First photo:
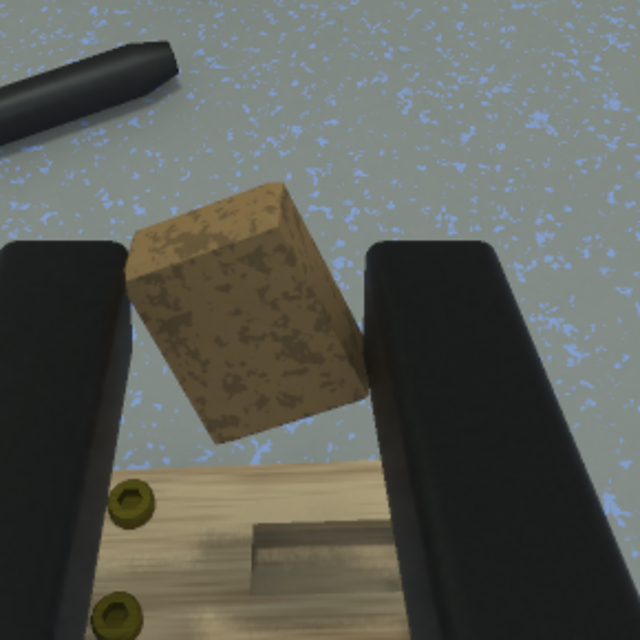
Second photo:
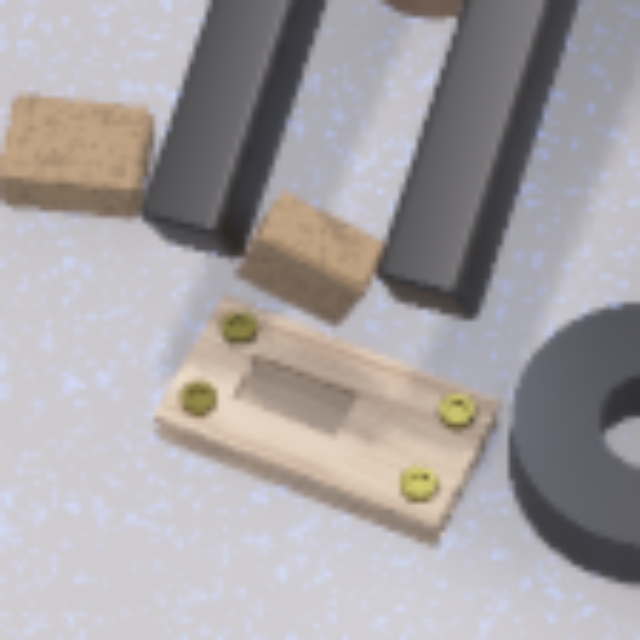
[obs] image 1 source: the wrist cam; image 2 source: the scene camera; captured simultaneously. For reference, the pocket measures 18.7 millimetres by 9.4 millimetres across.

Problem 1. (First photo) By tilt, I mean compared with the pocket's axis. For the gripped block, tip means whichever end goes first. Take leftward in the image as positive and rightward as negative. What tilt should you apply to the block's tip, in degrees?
16°
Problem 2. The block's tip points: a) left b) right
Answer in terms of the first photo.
b
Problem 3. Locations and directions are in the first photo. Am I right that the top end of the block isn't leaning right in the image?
Yes
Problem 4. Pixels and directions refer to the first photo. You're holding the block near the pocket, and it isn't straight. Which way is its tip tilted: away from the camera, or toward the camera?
toward
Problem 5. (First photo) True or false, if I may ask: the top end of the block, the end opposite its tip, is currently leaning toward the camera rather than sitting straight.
False
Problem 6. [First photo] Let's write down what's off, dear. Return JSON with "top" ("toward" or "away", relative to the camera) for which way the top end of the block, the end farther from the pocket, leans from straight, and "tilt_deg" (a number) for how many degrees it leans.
{"top": "away", "tilt_deg": 18}
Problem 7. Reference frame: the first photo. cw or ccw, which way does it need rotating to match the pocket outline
cw
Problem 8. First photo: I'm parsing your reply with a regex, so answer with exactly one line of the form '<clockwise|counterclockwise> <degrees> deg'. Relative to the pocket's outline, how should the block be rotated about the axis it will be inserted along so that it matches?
clockwise 2 deg
